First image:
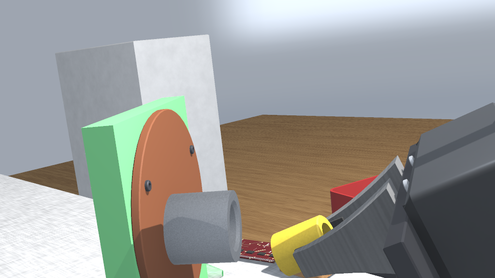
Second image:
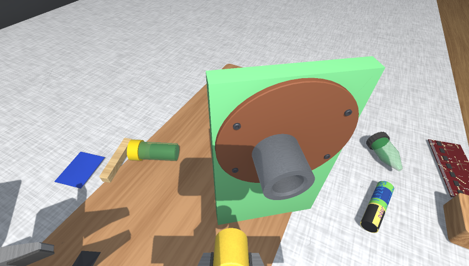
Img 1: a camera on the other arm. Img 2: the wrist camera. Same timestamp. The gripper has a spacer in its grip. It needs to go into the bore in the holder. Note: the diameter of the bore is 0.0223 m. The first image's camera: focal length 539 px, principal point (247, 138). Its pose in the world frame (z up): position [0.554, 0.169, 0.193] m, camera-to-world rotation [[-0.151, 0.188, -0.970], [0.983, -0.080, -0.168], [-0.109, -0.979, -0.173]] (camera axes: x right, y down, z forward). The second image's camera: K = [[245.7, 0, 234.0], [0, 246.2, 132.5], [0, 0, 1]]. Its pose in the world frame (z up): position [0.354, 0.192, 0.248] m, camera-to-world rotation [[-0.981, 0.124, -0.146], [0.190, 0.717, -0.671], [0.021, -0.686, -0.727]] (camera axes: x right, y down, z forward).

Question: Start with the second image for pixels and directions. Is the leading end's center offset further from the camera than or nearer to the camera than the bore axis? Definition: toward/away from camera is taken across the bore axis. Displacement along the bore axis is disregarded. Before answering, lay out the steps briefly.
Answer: The second image: leading end at (231, 240), bore at (289, 186)
The first image: leading end at (282, 254), bore at (235, 225)
Let g be the gap along the axis, d the offset away from the second image's camera, and s the offset to the right in the second image
s ≈ -43.2 mm
In the second image it looks 17.2 mm out along the axis: 0.89 g + 0.45 d + 0.06 s = 17.2
In the first image it looks 12.9 mm across the axis (down is positive): 0.84 d - 0.54 s = 12.9
Solving: g = 28.5 mm, d = -12.4 mm
So: nearer

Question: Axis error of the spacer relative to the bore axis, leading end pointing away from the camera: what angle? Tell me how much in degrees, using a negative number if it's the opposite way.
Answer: 25

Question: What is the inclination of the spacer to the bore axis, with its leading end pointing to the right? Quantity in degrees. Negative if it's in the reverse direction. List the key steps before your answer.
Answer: Leading end at (231, 240)
10 mm back along its center line: (231, 255)
If it were straight, that would be at (234, 259)
The difference has a component of 1.6 px to the left
At about 1.88 px/mm, that's 1.6 / 1.88 = 0.9 mm
Its tail end leans asin(0.9 / 10) = 5° that way, so its leading end points to the right
So: 5
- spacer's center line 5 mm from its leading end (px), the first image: (293, 250)
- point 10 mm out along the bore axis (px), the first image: (254, 224)
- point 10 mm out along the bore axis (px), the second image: (294, 199)
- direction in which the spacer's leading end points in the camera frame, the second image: [0.00, -0.40, 0.92]
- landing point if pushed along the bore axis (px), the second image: (223, 195)
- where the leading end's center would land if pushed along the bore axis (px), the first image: (216, 257)
